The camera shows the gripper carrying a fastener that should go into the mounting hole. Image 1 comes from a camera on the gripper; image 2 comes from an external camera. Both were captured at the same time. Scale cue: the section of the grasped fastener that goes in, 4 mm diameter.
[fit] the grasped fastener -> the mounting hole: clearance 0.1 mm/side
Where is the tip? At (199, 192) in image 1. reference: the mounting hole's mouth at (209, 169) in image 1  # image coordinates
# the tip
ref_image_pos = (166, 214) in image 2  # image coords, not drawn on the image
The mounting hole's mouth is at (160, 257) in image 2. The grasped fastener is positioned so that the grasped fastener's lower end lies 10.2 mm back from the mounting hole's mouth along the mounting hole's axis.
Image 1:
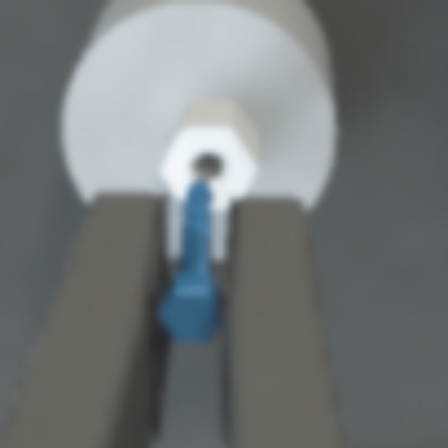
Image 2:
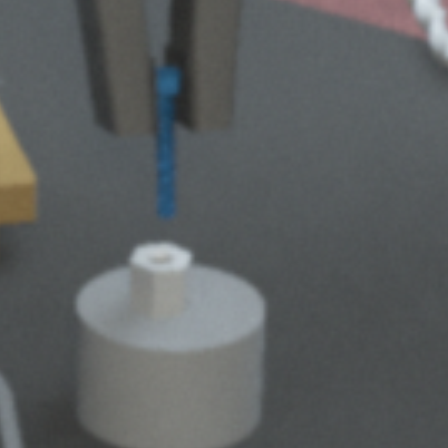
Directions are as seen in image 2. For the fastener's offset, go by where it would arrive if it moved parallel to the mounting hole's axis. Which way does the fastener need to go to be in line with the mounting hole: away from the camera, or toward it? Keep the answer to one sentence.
It needs to go away from the camera.
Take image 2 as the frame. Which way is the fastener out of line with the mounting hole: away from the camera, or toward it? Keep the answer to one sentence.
It is out of line toward the camera.
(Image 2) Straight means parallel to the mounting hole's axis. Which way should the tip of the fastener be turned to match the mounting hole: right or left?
Left
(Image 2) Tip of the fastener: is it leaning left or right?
Right.
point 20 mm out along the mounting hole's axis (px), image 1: (199, 236)
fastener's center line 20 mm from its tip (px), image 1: (195, 266)
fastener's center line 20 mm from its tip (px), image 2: (165, 124)
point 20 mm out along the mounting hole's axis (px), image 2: (163, 168)
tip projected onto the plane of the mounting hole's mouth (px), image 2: (165, 260)
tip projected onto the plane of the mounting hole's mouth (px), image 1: (204, 160)
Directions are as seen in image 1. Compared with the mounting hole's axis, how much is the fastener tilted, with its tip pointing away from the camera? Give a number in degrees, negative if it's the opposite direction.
0
